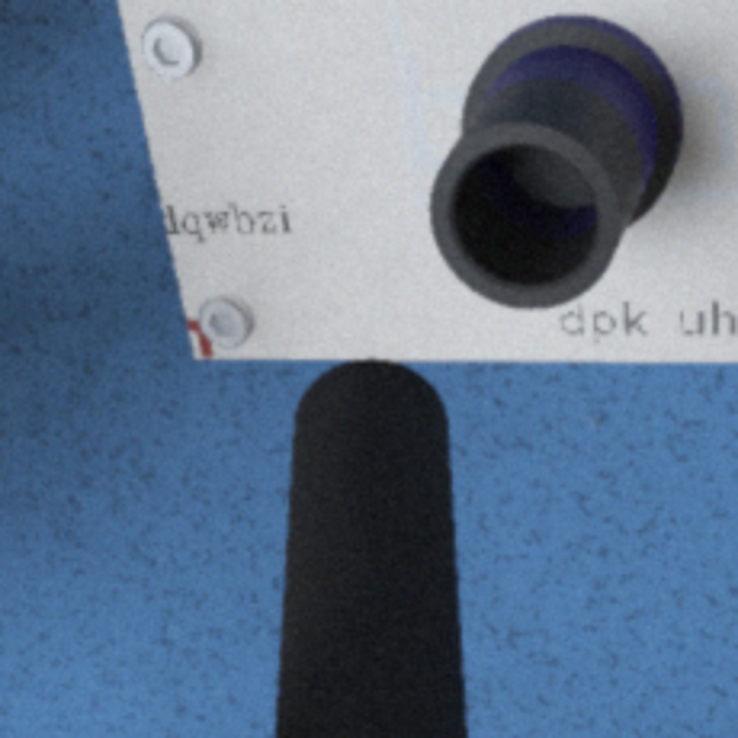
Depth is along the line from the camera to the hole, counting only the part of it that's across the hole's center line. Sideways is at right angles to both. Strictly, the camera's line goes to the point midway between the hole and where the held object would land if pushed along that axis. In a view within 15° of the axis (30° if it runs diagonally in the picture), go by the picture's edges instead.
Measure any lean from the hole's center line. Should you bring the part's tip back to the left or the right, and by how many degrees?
The right, 14°

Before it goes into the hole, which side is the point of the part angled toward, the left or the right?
It's angled toward the left.

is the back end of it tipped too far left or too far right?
right

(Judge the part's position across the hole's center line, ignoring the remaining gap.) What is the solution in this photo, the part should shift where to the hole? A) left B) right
B

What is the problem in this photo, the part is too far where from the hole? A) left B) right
A

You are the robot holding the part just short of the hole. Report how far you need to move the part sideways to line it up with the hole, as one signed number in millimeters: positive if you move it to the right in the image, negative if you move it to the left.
+2.9 mm

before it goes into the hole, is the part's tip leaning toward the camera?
no

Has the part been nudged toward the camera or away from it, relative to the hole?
Toward it

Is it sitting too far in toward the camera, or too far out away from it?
Too far in toward the camera

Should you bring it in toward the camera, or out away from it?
Out away from it
